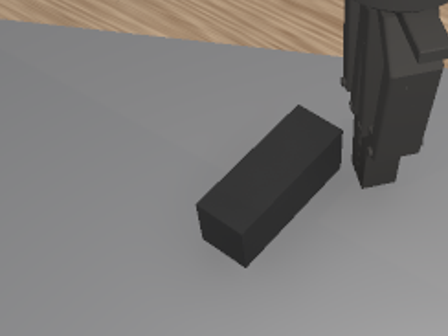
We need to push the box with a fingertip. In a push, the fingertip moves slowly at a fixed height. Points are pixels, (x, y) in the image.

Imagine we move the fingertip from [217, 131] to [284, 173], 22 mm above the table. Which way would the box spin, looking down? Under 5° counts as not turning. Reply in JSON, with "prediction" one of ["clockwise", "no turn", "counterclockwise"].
{"prediction": "clockwise"}
